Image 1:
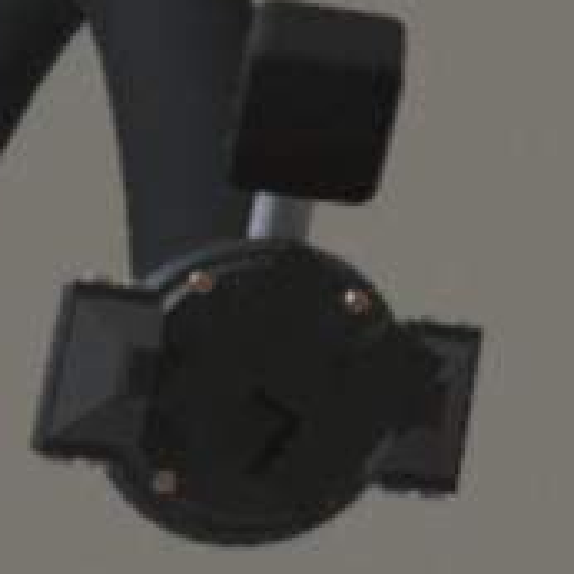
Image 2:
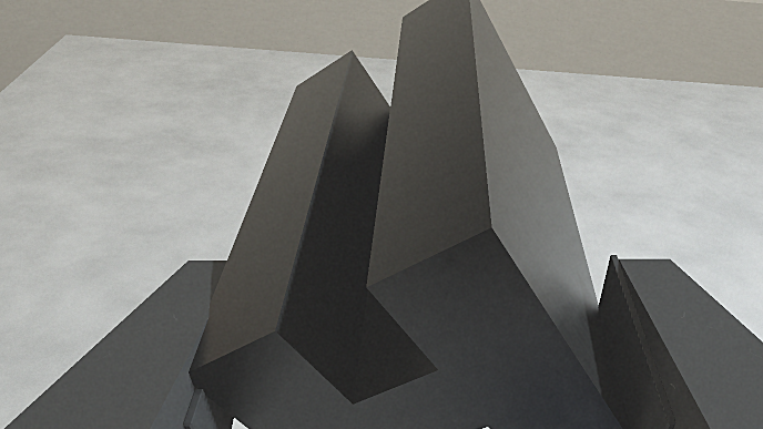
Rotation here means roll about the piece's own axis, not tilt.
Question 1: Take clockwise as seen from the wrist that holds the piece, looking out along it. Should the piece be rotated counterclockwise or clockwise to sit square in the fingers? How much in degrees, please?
Clockwise, 31°
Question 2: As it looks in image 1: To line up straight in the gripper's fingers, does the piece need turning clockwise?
No
